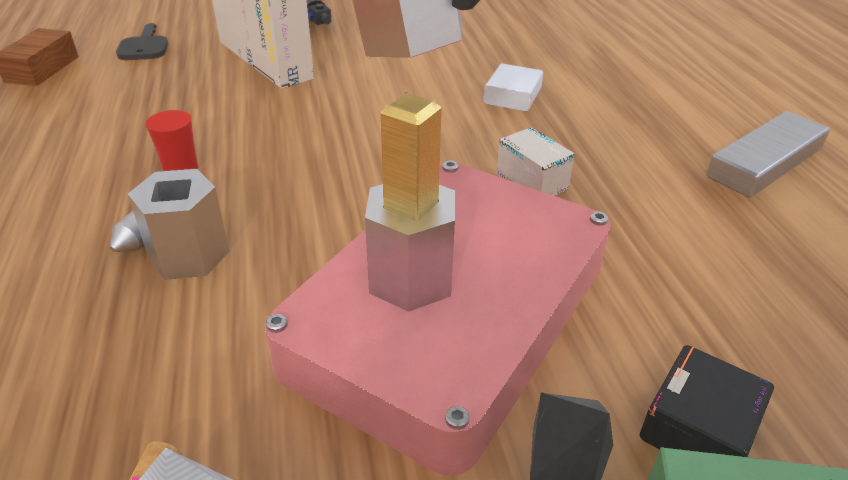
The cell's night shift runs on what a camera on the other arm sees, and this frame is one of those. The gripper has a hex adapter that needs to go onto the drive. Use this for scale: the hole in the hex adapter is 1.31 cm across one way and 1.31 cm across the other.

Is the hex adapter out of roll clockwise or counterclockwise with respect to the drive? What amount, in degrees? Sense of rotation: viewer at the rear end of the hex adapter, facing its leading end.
1 deg clockwise
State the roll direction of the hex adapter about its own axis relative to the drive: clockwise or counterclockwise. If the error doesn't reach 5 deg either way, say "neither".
neither
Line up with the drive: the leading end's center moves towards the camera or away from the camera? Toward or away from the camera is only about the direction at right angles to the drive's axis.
towards
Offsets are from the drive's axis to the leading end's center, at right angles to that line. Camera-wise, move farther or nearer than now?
Nearer
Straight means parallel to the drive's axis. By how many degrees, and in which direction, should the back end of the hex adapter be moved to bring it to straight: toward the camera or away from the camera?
7°, toward the camera
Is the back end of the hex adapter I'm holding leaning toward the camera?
No.
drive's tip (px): [411, 103]
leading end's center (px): [415, 40]
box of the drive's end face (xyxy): [384, 91, 437, 116]
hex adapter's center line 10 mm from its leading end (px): [408, 4]
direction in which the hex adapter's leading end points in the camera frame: [0.19, 0.83, 0.53]
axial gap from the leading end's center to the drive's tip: 11.0 mm
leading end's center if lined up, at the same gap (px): [411, 65]
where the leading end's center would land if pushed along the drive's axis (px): [415, 76]
